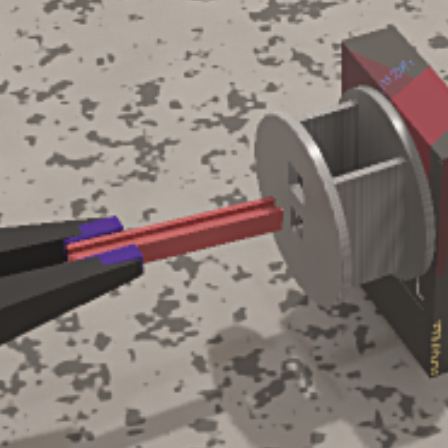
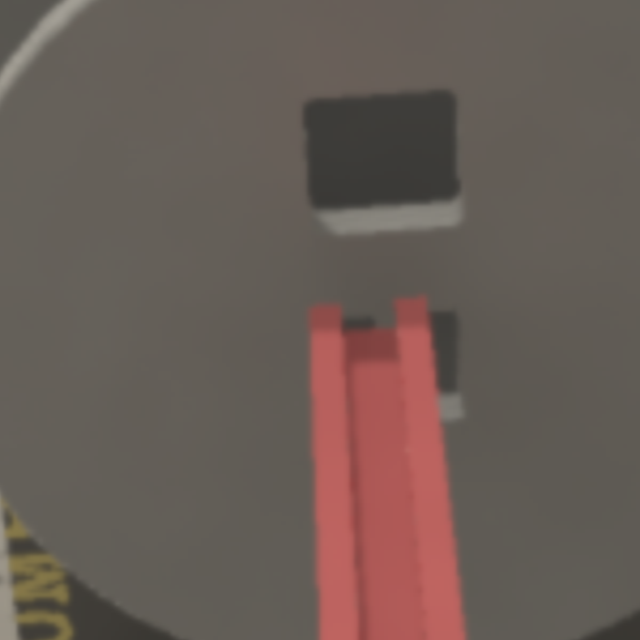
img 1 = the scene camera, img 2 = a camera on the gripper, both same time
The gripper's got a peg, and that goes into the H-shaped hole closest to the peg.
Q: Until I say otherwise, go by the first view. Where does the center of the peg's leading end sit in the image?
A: (278, 212)

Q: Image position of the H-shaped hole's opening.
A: (296, 223)

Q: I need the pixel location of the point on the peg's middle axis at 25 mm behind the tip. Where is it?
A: (214, 228)

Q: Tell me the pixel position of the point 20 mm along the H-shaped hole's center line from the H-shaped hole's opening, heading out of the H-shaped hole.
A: (246, 239)

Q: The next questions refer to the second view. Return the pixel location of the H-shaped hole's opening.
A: (396, 369)

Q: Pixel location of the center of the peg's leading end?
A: (371, 350)

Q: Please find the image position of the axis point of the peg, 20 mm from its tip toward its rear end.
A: (381, 478)

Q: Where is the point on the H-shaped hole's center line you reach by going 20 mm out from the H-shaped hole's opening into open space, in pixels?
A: (410, 514)

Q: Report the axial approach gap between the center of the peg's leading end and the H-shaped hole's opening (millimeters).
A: 6

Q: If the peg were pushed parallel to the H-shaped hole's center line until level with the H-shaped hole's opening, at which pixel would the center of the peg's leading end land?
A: (368, 307)

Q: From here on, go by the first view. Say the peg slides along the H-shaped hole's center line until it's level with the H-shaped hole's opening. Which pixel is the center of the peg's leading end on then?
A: (294, 207)

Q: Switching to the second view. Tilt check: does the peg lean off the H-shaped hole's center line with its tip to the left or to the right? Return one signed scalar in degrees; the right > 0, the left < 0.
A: 0.1

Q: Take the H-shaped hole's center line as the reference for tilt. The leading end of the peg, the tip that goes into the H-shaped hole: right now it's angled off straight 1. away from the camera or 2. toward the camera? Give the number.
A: 1

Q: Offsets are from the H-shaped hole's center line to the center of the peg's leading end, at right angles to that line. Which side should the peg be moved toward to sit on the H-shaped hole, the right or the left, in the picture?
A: right

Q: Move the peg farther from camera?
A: Yes

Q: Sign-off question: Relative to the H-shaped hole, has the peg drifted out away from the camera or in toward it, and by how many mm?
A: In toward the camera, 6 mm

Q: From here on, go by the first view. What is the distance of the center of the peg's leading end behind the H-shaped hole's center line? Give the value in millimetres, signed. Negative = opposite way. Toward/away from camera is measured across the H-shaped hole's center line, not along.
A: -3

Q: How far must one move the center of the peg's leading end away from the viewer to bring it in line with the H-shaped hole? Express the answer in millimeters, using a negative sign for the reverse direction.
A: 3
